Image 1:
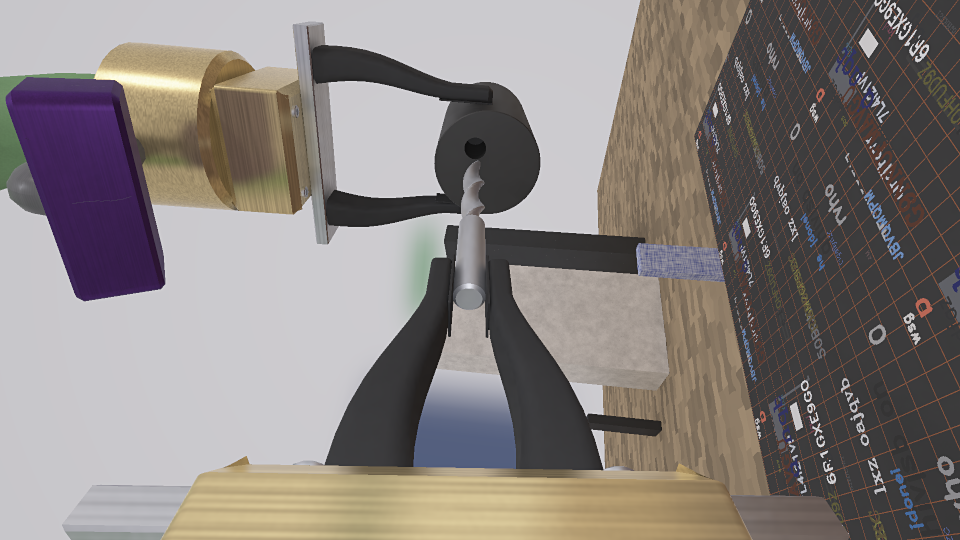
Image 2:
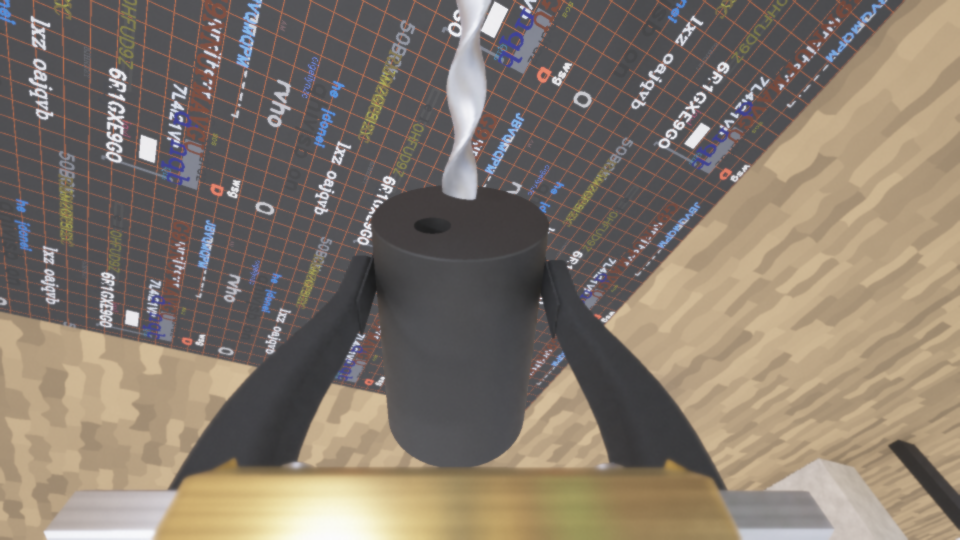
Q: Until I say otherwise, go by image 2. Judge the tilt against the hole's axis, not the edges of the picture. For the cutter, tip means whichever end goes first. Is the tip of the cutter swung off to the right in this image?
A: No.
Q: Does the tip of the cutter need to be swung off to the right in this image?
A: Yes.
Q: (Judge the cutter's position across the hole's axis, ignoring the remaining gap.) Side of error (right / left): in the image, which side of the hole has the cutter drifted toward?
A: Right
